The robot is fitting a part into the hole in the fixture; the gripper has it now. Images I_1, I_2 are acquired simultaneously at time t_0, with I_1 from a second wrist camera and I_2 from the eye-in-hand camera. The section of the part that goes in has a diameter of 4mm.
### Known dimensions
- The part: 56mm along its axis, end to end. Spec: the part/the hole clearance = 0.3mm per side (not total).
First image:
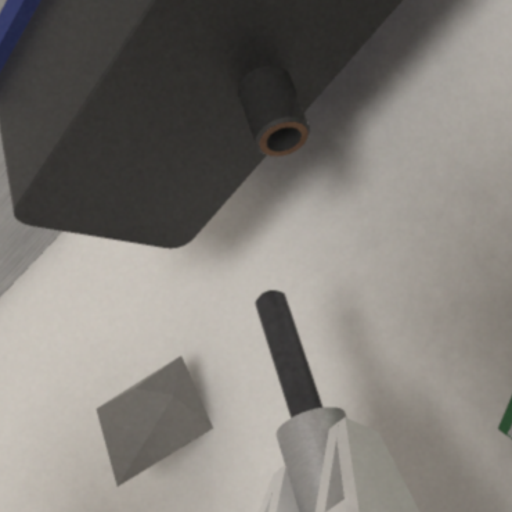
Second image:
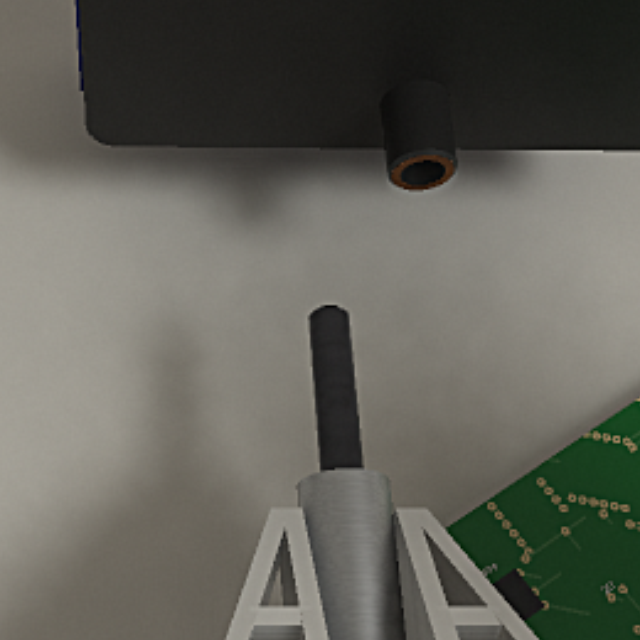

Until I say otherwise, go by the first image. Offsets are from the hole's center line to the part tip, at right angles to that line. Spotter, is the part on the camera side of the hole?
No

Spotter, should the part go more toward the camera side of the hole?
Yes

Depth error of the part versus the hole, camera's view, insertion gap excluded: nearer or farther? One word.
farther

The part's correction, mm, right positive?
8.1 mm
